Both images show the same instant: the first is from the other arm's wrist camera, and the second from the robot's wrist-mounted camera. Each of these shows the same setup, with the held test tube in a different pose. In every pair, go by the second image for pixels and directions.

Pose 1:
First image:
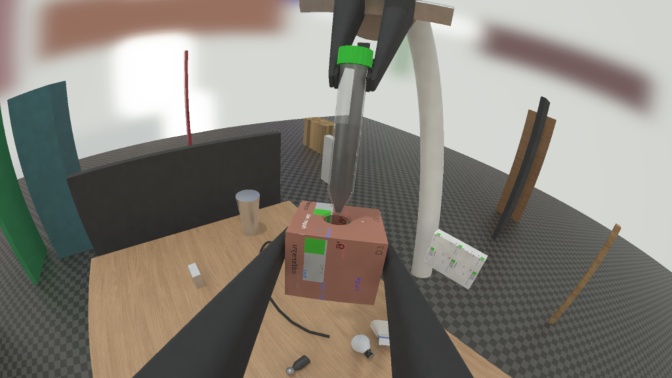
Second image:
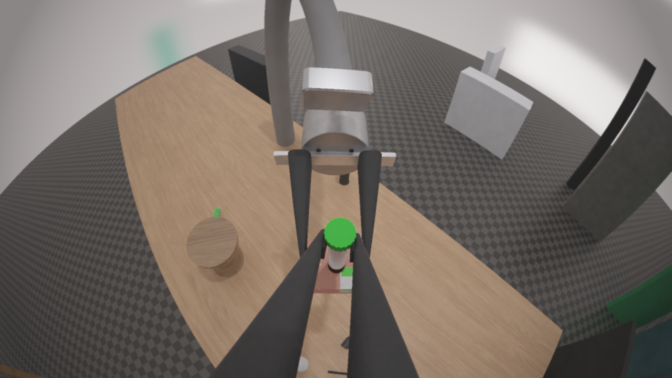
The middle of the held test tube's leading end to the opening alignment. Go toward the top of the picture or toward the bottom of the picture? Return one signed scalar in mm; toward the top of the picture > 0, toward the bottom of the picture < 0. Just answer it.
0.0

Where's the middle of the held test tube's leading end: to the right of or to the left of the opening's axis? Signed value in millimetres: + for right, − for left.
0.0

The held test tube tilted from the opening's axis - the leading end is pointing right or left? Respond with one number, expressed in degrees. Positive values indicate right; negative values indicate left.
0

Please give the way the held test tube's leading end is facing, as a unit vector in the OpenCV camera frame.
[-0.02, 0.47, 0.88]

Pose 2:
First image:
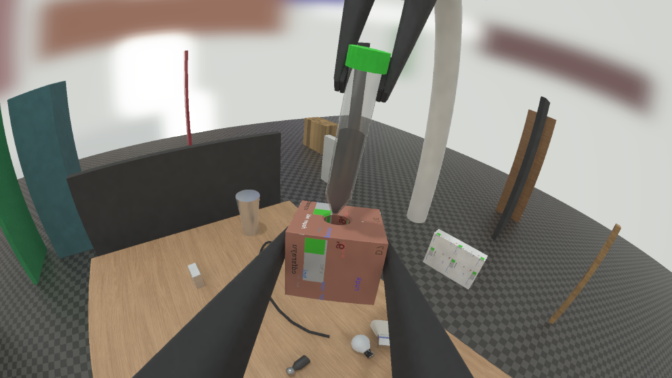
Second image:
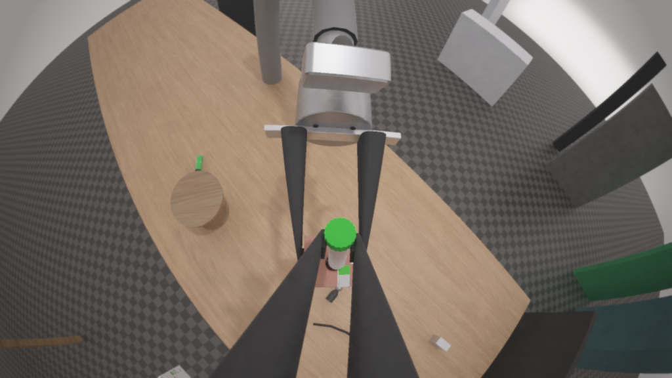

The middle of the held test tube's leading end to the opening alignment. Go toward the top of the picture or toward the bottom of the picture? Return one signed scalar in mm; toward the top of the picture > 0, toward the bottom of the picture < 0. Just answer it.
0.6

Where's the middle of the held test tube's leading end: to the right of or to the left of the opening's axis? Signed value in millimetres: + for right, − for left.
1.7

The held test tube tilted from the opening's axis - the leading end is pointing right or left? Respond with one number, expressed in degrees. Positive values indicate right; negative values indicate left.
5

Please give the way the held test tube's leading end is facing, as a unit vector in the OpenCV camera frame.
[-0.02, 0.47, 0.88]

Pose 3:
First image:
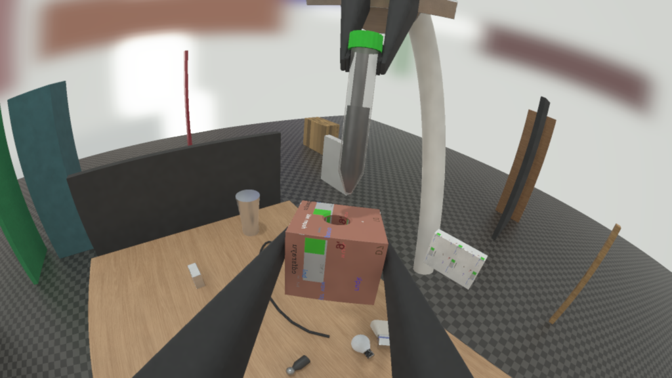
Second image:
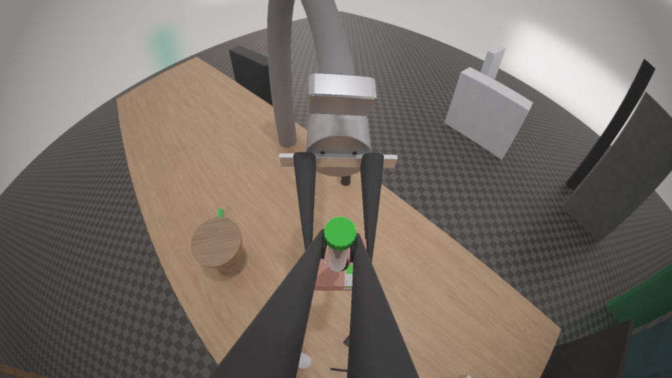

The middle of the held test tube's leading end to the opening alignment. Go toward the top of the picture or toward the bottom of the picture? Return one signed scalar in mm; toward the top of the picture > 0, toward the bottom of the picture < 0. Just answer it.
5.5

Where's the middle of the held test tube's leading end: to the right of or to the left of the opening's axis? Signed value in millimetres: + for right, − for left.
-3.9

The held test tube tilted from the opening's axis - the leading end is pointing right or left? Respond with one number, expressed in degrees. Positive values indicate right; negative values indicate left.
0

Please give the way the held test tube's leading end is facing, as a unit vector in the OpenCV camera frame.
[-0.02, 0.50, 0.87]

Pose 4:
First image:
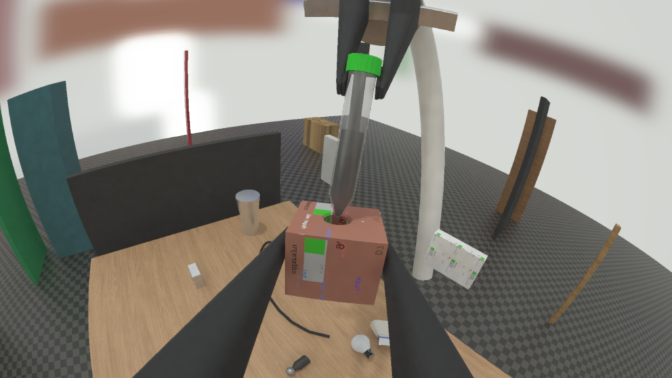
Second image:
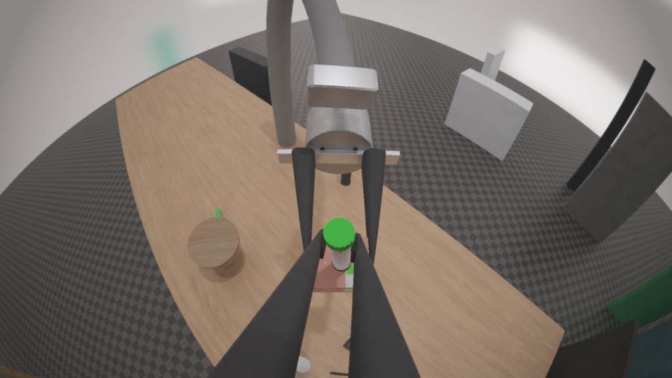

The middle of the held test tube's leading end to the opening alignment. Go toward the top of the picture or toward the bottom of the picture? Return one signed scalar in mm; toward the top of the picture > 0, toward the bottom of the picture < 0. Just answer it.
1.6

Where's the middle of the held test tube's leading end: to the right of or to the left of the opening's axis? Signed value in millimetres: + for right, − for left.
-0.1

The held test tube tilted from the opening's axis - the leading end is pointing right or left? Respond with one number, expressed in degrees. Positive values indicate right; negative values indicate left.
3

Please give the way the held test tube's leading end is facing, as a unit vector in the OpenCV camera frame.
[0.03, 0.48, 0.88]
